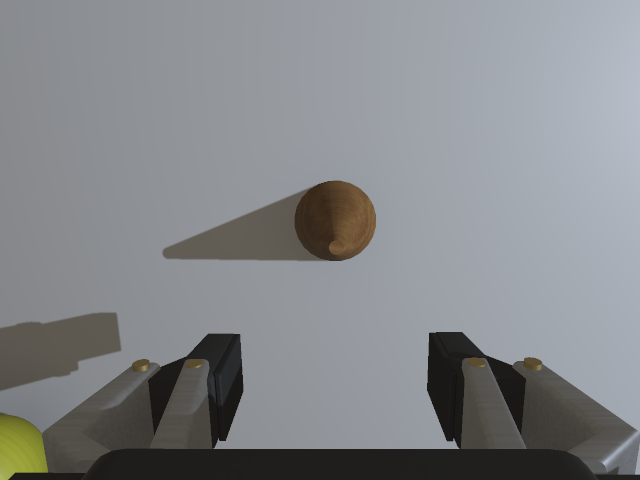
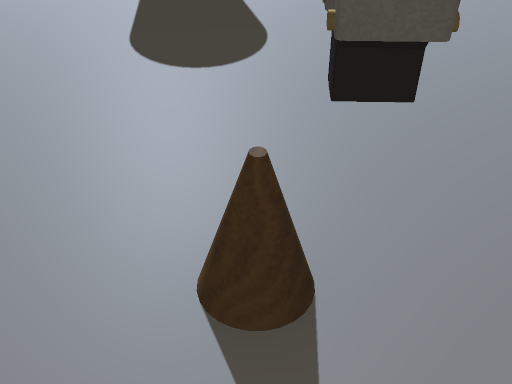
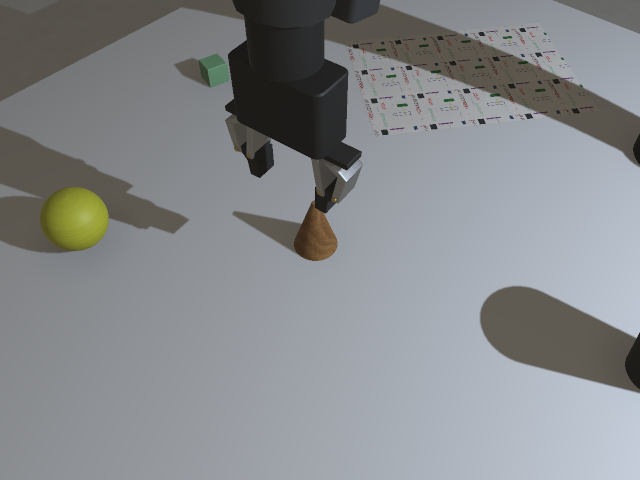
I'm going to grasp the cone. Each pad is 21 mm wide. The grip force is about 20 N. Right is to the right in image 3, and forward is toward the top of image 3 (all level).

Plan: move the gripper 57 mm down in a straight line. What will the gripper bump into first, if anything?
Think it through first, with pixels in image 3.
Path of the gripper's tip: [294, 186] to [296, 226]
Height above the table: 112 mm to 55 mm
Nothing is in the way.
Answer: Nothing
